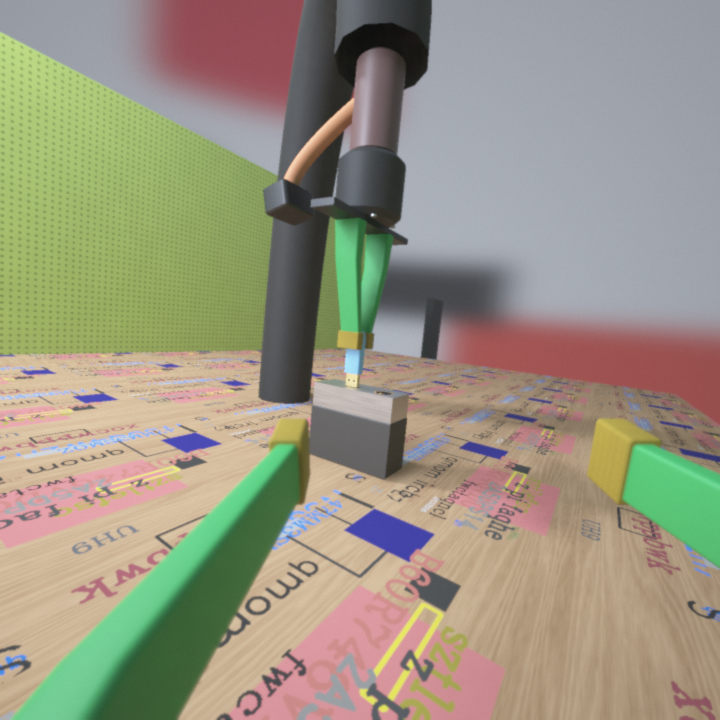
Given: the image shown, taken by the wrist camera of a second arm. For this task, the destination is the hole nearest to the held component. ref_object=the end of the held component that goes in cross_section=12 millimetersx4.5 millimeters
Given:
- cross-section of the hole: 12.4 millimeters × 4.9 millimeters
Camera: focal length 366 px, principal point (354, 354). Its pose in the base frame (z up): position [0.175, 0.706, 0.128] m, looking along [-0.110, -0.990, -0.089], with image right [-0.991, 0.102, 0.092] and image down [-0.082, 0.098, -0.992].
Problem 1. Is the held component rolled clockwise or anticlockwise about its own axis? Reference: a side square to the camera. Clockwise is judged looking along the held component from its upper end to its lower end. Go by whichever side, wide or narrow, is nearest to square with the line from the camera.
clockwise
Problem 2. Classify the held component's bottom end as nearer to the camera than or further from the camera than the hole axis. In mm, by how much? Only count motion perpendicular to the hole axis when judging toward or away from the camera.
Can't tell exactly from this view: somewhere between 8 mm nearer and 14 mm further. I'd look again from closer, or from another side.
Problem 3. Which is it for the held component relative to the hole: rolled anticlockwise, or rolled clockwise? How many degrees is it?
Can't tell exactly from this view: probably between 19 degrees clockwise and 16 degrees anticlockwise. I'd look again from closer, or from another side.
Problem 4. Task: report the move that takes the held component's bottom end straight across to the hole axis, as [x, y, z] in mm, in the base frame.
[0.0, 0.1, 0.0]
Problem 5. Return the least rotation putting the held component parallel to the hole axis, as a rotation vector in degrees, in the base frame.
[0, 0, 0]
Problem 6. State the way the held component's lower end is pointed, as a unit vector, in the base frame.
[0.00, 0.00, -1.00]
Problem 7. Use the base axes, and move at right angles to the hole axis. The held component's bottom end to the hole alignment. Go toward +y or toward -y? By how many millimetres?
Can't tell exactly from this view: probably between 15 mm -y and 3 mm +y. A closer look or another angle would help.
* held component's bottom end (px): (352, 386)
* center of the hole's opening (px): (352, 386)
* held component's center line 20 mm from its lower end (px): (354, 364)
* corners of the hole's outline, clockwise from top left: (345, 385), (348, 385), (359, 387), (356, 388)
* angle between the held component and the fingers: 0 degrees
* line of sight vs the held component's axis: 80 degrees
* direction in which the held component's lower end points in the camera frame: [-0.09, 0.99, 0.09]
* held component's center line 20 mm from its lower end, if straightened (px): (354, 364)
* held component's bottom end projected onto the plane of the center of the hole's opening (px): (352, 386)
